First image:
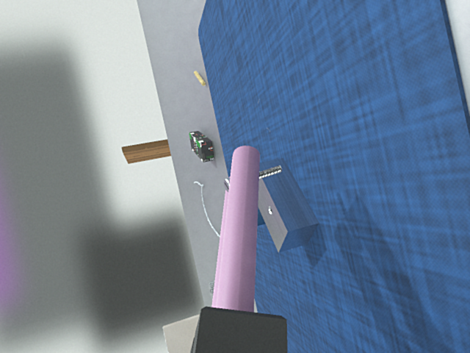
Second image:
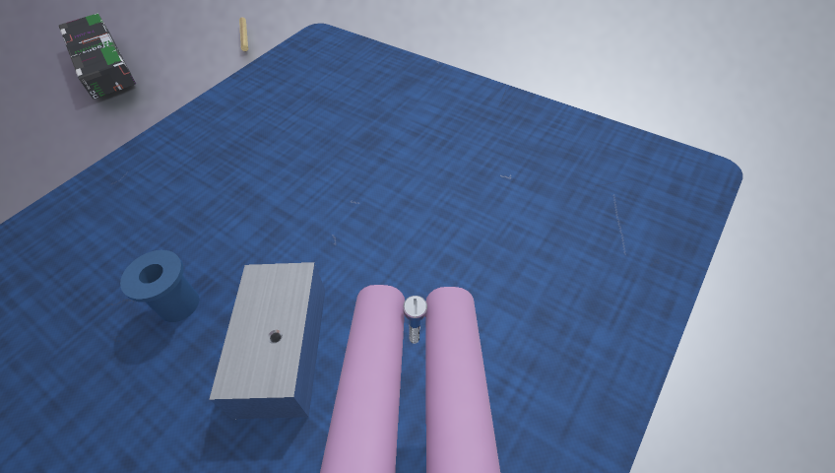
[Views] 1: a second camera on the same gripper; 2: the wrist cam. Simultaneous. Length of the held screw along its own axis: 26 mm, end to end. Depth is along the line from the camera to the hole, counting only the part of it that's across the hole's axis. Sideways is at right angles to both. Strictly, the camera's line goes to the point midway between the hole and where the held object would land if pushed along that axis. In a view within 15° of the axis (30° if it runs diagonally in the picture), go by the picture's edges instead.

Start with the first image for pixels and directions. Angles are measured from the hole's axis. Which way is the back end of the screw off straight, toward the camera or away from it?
Toward the camera, by 7.7°.

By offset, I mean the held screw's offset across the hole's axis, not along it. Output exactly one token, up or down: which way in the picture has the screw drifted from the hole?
up

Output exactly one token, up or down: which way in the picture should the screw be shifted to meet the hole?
down

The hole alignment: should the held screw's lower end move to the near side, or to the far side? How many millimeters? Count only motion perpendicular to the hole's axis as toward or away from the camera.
Far side, 38.6 mm

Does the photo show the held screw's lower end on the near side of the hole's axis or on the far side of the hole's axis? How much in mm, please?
Near side, 38.6 mm

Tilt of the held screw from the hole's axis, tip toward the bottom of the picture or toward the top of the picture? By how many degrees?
Up, 5.6°

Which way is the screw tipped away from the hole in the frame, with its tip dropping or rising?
rising

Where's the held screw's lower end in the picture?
[280, 168]

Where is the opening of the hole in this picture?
[270, 210]

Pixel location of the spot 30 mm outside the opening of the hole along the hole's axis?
[217, 223]

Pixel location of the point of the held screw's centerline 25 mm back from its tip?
[228, 185]

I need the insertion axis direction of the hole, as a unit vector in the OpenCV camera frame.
[0.94, -0.20, 0.27]

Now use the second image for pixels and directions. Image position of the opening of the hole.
[274, 336]

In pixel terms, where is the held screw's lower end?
[414, 338]

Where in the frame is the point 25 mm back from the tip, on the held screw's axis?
[415, 307]

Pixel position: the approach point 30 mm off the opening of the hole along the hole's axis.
[239, 283]

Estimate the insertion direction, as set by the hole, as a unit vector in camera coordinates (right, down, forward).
[0.05, 0.62, 0.79]

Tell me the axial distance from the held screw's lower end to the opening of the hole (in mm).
5.3 mm

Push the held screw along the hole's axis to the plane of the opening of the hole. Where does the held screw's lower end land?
[415, 346]

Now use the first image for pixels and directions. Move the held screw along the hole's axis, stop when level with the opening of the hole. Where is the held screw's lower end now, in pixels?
[291, 166]
